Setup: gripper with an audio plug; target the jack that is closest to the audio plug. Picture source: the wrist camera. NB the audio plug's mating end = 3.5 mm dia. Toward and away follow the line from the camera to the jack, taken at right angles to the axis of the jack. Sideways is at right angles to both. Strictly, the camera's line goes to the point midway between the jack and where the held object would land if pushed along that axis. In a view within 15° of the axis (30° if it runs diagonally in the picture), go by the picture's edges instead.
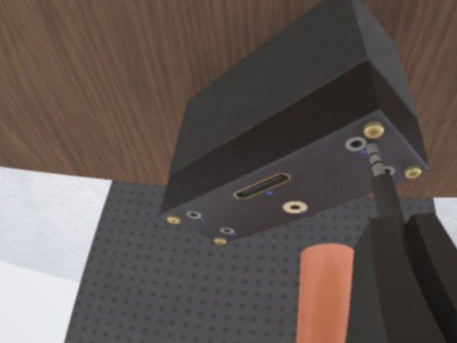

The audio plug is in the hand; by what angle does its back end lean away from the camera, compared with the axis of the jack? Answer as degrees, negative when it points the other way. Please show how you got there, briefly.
If it were straight, the audio plug would be seen about 53° from end-on
It's seen about 52° from end-on
Its back end leans 53 - 52 = 1° closer to the camera, so its tip points farther from the camera
Final answer: -1
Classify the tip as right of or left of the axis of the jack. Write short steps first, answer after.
Tip at (370, 145), jack at (356, 144)
Gap along the axis ≈ 0.3 mm
Pushed straight in, it lands at (370, 144)
Its miss has a component of 14.4 px right
Scale that way ≈ 2.98 px/mm
Offset = 14.4 / 2.98 = 4.8 mm
Final answer: right
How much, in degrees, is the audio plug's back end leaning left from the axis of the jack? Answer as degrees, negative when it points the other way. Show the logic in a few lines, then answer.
Tip at (370, 145)
20 mm back along its center line: (386, 196)
If it were straight, that would be at (377, 199)
The difference has a component of 8.5 px right
At about 3.29 px/mm, that's 8.5 / 3.29 = 2.6 mm
Its back end leans asin(2.6 / 20) = 7° that way, so its tip points left
Final answer: -7
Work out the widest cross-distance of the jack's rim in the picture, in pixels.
13 px
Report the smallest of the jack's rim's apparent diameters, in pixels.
8 px
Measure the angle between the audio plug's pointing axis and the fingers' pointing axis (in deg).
0 degrees
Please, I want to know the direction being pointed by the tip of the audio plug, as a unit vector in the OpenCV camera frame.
[0.02, -0.73, 0.69]
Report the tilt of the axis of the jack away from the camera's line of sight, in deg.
53 degrees
